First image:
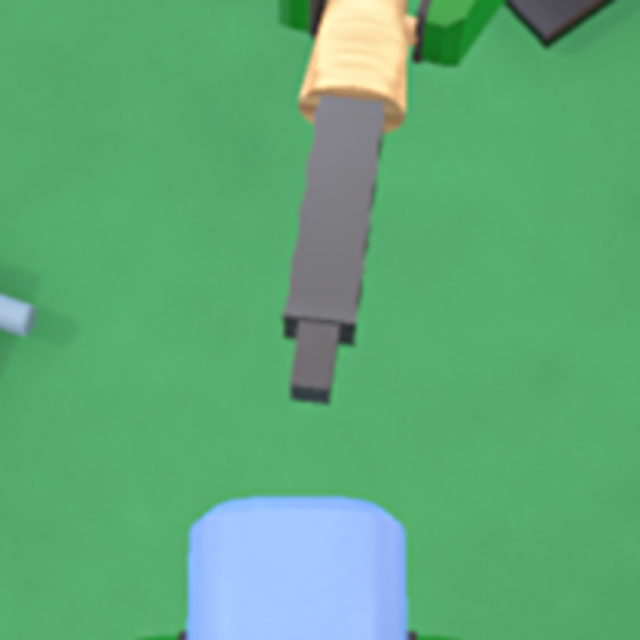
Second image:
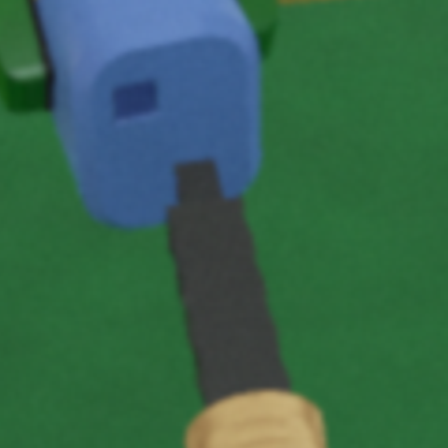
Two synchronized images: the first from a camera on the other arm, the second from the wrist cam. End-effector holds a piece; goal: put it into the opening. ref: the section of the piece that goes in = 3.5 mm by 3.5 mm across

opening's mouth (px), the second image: x=136, y=101
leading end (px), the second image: x=194, y=175
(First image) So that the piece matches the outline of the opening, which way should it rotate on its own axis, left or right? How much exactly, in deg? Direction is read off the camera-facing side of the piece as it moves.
Unclear from this view: probably between 3° left and 26° right. A closer look or another angle would help.
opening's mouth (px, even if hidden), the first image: x=335, y=523
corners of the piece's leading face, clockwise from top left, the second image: x=173, y=162, x=214, y=157, x=215, y=189, x=175, y=194
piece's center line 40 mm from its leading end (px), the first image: x=363, y=37
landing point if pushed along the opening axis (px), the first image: x=310, y=523
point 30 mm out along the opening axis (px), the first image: x=333, y=220
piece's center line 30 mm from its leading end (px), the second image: x=252, y=427
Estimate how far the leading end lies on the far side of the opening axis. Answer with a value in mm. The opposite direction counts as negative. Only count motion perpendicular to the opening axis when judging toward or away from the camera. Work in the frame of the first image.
-0.1
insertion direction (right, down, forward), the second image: [-0.31, -0.77, 0.55]
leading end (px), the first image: x=309, y=395
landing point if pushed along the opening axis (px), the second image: x=159, y=96
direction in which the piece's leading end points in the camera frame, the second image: [-0.18, -0.79, 0.59]
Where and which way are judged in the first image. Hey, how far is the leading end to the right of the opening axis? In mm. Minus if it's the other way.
-2.2
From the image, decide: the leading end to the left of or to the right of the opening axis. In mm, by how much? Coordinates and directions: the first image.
left, 2.2 mm
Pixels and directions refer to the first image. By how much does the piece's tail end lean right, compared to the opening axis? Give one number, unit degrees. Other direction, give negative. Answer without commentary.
8
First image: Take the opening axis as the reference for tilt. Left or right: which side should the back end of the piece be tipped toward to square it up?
Left
